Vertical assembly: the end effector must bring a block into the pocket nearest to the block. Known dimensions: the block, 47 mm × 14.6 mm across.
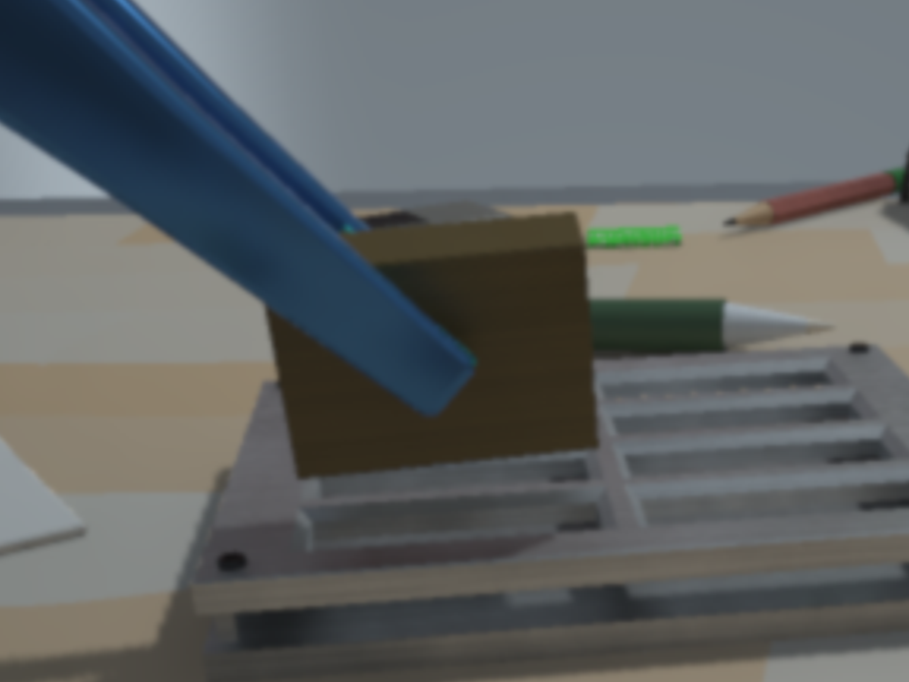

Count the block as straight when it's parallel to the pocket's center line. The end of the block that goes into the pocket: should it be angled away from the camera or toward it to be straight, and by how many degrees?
Toward the camera, 8.8°

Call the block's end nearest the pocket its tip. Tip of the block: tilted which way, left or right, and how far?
2.4° to the right
